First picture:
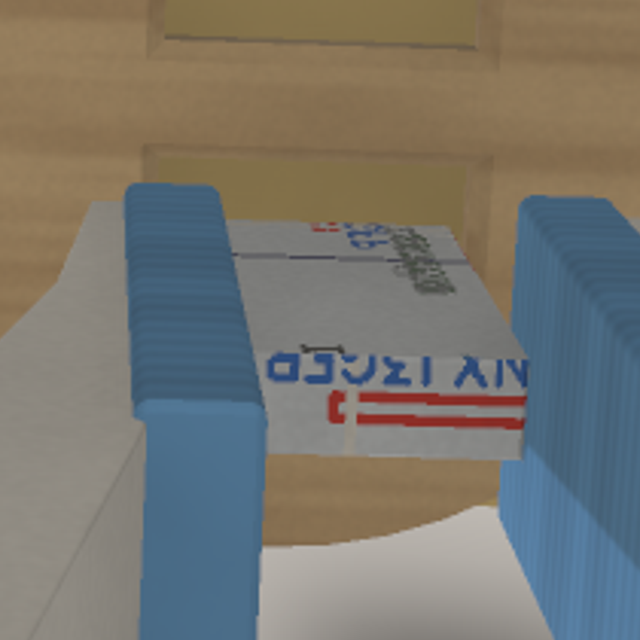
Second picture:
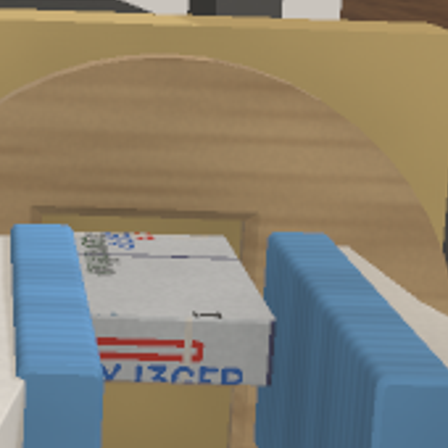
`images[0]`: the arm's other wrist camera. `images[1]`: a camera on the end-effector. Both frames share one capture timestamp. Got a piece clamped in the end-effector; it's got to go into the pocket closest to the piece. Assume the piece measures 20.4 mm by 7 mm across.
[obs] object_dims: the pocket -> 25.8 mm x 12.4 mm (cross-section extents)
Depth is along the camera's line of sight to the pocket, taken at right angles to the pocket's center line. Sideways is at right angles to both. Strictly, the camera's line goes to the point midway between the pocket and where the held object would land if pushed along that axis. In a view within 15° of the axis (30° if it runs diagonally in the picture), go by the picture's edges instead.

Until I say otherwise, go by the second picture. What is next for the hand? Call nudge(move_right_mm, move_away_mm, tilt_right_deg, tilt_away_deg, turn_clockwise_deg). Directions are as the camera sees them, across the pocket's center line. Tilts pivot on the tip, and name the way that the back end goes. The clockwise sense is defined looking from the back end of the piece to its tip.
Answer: nudge(-0.2, 1.6, 0, 0, 0)
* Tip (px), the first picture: [320, 262]
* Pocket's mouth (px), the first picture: [313, 239]
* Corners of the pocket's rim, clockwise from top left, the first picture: [160, 161], [474, 171], [465, 316], [154, 306]
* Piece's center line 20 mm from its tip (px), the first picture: [350, 347]
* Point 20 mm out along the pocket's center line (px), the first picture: [342, 319]
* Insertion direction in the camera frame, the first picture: [0.00, -0.16, 0.99]
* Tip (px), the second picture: [140, 260]
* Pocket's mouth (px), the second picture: [142, 268]
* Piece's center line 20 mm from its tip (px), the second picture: [159, 312]
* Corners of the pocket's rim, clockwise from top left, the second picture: [42, 217], [247, 223], [241, 318], [38, 311]
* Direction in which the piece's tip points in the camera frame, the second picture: [0.00, -0.16, 0.99]
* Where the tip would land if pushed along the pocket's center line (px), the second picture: [139, 256]
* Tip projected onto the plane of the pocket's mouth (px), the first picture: [318, 257]
